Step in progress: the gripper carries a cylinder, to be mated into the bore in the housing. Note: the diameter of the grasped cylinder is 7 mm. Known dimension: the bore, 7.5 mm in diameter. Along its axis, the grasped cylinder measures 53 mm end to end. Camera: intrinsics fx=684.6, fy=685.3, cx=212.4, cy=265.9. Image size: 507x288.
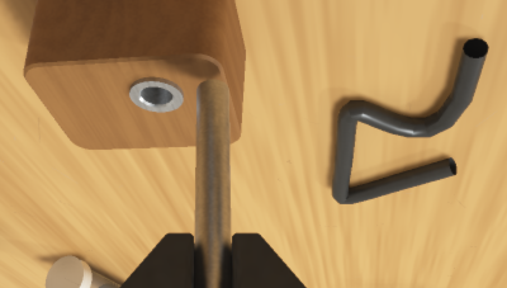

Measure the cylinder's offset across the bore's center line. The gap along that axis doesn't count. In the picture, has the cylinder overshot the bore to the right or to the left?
It has overshot to the right.

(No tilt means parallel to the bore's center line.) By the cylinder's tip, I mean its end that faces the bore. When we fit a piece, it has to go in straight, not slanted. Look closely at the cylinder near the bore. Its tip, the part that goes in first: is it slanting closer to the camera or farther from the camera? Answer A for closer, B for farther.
B

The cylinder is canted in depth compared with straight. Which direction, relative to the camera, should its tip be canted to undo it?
Toward the camera

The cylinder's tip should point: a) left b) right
b

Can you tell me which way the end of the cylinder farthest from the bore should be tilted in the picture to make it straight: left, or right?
Left

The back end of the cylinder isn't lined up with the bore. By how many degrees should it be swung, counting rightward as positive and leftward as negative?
-3.0°

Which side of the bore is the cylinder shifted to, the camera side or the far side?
The camera side, 11 mm.
